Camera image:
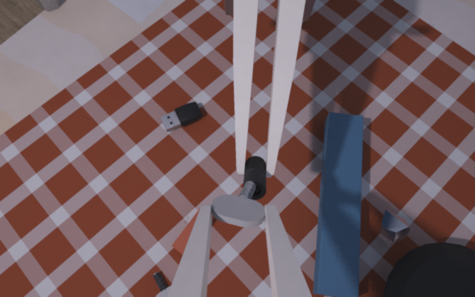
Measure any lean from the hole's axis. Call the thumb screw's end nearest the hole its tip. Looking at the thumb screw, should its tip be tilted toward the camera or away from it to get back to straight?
toward
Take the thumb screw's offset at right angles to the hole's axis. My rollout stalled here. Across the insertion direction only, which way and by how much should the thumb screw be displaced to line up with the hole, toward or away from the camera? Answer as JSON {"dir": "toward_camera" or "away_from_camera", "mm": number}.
{"dir": "away_from_camera", "mm": 4}
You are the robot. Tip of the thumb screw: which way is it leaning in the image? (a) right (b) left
a
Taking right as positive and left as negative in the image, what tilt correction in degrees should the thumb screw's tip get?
-13°
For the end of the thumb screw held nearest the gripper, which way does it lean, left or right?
left
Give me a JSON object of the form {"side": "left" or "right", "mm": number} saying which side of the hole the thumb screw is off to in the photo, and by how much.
{"side": "left", "mm": 2}
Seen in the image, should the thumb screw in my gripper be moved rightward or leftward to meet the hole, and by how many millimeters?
Rightward, 2 mm
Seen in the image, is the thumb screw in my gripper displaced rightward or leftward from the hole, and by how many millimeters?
Leftward, 2 mm
